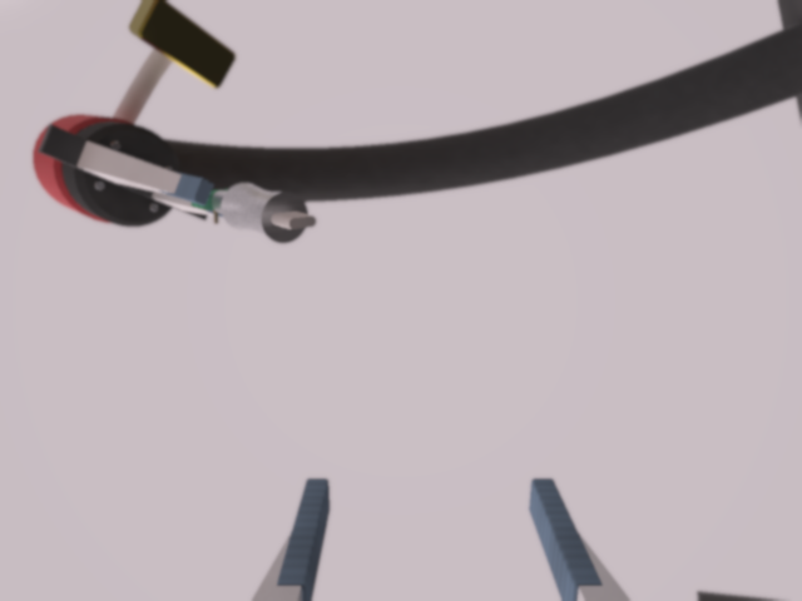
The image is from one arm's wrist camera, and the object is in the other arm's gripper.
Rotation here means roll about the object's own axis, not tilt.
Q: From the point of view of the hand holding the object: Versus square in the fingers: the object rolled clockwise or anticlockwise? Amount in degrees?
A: 26.8° clockwise

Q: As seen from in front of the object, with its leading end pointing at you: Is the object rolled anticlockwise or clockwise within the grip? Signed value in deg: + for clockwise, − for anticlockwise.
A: -26.8
